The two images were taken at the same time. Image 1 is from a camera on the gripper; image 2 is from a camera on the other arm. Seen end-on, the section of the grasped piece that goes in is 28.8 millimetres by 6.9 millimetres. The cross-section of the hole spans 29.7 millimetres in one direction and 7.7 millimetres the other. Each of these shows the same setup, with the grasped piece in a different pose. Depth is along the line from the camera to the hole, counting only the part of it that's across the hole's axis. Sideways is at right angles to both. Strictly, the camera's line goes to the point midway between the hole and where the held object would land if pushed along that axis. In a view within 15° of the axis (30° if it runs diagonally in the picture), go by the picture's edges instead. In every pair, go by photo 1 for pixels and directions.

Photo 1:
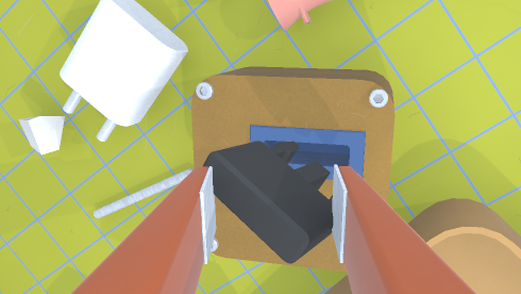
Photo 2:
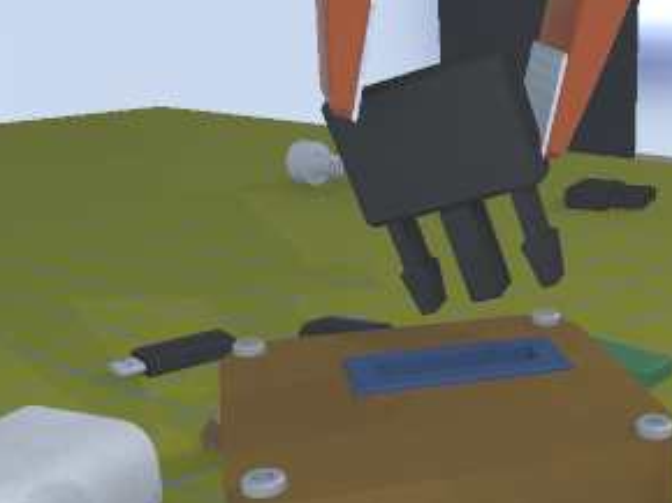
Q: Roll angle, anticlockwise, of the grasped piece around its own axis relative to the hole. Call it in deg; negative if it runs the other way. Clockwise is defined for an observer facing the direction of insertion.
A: -32
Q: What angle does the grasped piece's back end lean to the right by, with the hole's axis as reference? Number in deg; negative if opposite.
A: -17
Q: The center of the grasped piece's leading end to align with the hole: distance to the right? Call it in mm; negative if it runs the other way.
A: -6.9
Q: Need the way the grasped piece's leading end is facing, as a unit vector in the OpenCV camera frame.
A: [0.48, -0.17, 0.86]

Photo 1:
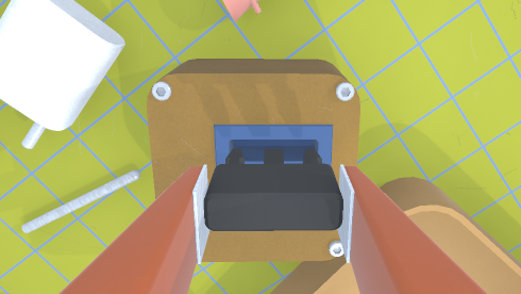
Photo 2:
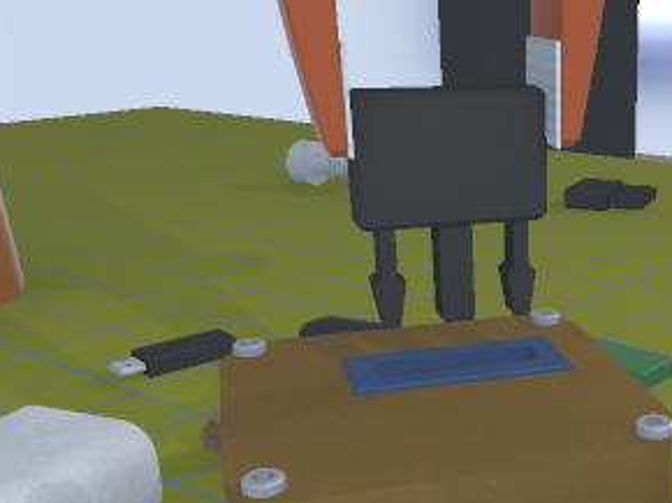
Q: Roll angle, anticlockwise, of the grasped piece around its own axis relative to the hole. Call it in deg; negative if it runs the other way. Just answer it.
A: 0
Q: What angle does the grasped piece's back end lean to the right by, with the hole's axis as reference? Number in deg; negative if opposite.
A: 0
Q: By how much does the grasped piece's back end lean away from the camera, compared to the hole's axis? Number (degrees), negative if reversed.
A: 0
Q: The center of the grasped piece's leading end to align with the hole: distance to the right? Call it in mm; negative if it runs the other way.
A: 0.0
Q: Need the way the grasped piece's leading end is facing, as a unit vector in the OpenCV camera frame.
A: [-0.03, -0.34, 0.94]

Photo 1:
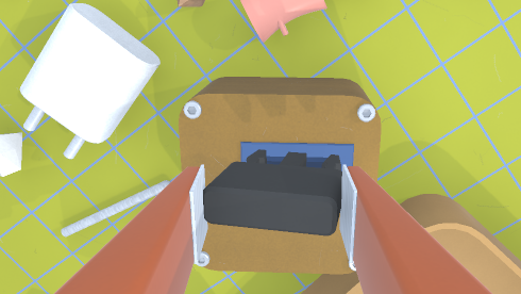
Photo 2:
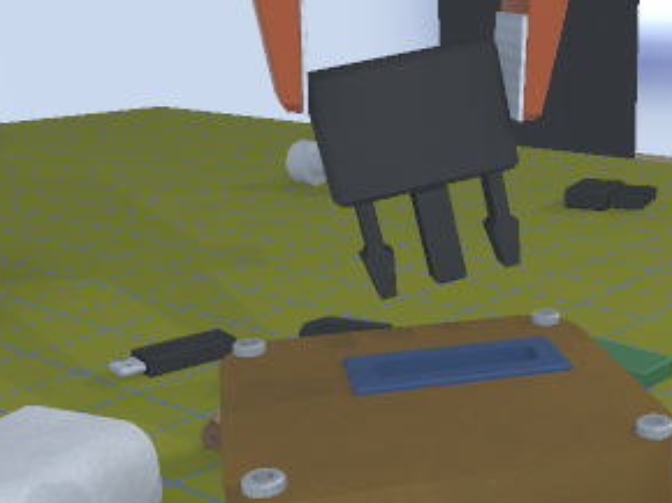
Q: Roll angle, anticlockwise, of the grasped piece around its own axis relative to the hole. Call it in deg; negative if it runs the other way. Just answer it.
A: 0
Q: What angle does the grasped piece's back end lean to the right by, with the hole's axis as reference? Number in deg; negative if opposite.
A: -10
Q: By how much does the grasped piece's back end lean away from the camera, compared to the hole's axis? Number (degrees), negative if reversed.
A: -1
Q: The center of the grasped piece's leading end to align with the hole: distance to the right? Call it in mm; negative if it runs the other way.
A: -0.2
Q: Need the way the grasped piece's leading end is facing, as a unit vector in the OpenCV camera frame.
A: [0.21, -0.30, 0.93]

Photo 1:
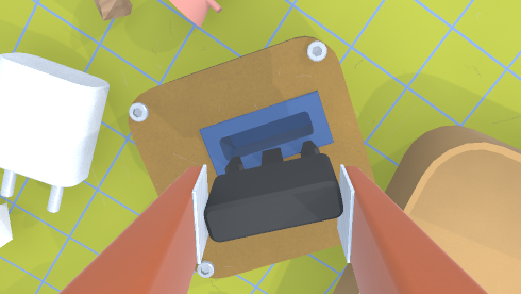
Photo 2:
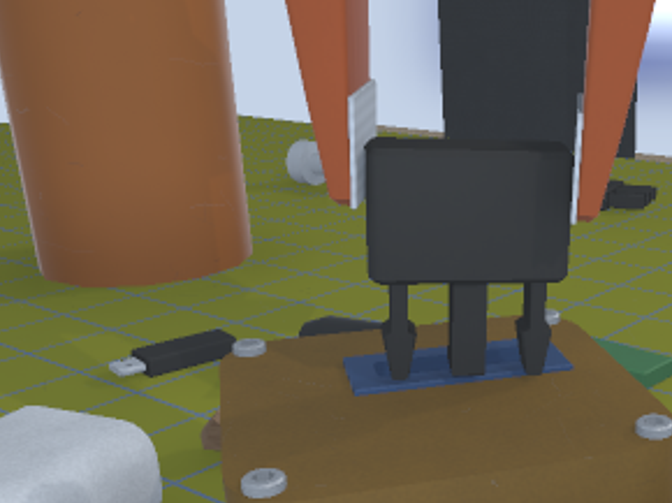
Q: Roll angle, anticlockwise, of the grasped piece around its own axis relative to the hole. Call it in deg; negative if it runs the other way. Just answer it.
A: -6
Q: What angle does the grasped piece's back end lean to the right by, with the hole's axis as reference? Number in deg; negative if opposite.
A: +4
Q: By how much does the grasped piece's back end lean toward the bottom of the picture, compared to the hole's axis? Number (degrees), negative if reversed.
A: +4
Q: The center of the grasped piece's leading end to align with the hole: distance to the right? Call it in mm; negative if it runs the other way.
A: -2.3
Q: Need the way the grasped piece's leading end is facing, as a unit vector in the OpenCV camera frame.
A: [-0.03, -0.34, 0.94]

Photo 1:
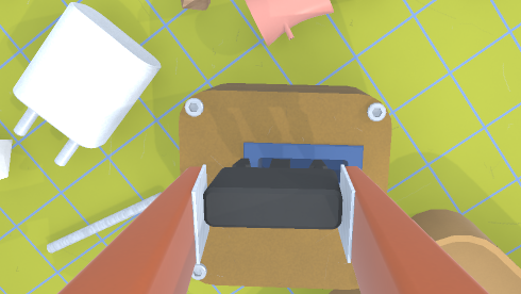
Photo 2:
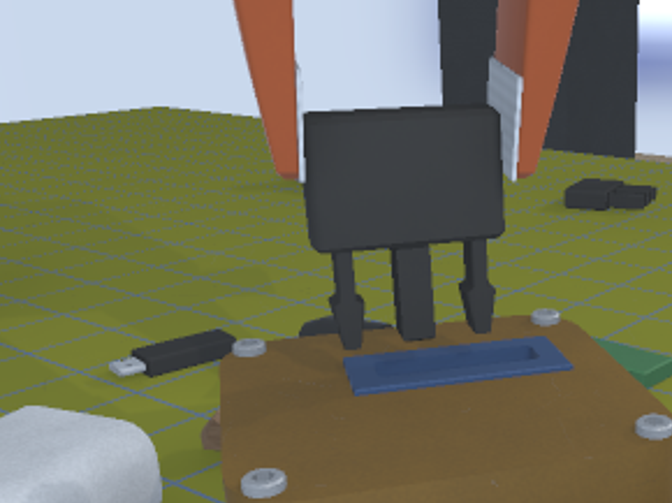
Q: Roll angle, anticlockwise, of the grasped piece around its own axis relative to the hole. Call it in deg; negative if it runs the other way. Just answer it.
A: +1
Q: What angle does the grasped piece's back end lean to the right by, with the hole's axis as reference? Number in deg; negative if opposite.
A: -1
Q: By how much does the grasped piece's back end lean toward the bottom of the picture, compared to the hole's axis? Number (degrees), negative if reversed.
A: 0
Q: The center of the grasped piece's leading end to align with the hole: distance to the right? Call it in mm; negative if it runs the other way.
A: +6.9
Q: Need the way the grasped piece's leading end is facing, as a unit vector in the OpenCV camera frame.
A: [0.04, -0.23, 0.97]

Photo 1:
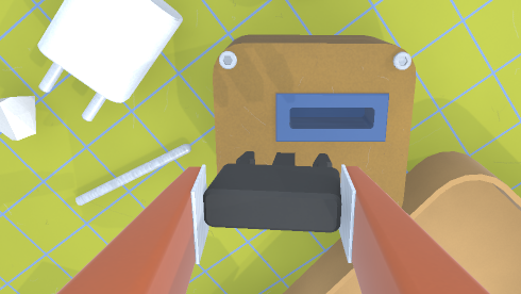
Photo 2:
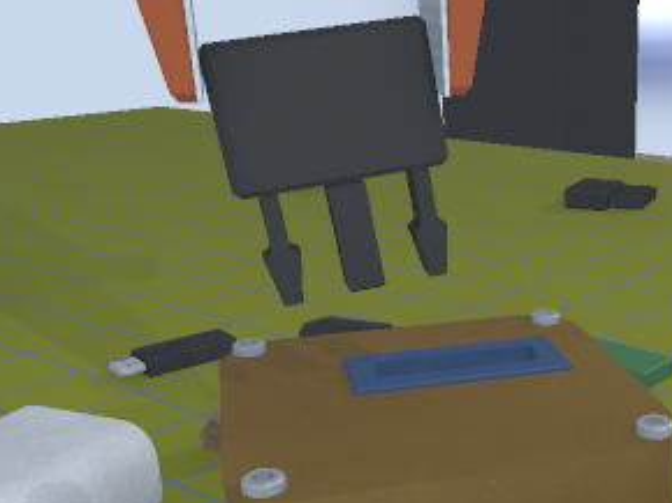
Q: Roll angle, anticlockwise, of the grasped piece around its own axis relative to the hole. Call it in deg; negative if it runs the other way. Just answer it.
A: 0
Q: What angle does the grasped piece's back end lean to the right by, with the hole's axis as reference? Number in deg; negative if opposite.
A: -6
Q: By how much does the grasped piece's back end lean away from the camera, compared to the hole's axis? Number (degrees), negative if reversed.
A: -4
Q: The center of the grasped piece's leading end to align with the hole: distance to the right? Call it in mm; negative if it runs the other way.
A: +18.4
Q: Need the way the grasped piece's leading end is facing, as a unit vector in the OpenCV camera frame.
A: [0.09, -0.29, 0.95]
